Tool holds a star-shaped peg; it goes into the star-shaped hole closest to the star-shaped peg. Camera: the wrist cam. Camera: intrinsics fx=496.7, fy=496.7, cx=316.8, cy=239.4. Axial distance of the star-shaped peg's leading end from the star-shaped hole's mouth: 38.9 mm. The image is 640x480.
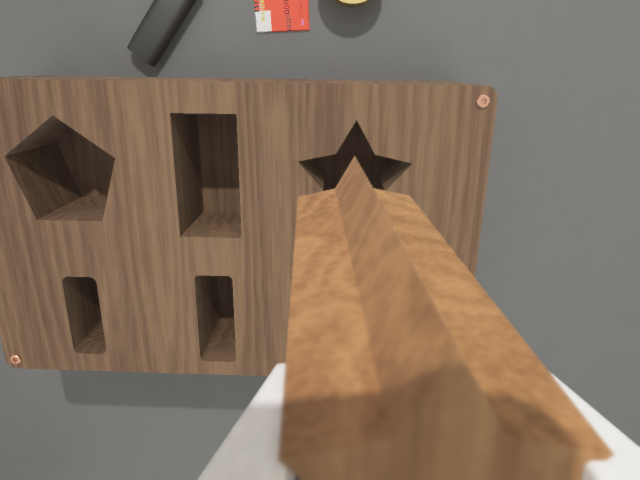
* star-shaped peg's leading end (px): (353, 213)
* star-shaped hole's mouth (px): (354, 180)
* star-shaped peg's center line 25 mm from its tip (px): (361, 238)
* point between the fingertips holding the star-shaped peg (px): (409, 382)
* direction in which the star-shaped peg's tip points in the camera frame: [-0.02, -0.33, 0.94]
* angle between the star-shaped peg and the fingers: 4°
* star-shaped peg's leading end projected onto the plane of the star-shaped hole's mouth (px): (350, 186)
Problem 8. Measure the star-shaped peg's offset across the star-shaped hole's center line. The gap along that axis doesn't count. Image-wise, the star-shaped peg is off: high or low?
Low
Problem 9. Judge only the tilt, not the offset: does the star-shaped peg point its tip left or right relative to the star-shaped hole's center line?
left
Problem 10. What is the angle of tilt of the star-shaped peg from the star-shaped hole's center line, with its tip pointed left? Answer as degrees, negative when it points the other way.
3
